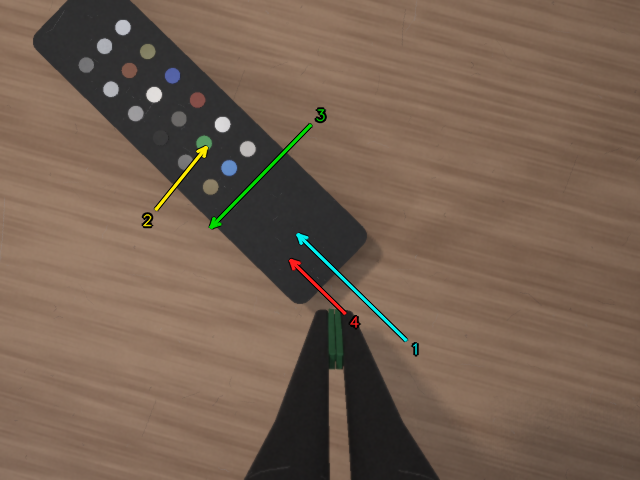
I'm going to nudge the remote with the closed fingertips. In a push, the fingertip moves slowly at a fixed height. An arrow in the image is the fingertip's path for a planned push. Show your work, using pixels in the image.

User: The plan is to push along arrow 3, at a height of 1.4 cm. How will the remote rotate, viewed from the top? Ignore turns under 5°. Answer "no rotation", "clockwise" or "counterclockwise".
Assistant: Center of mass: (205, 143)
Path: (310, 125) to (211, 226)
Looking along the push, its line passes 3.2 cm left of the center of mass.
Pushing on the left turns it clockwise.
Answer: clockwise
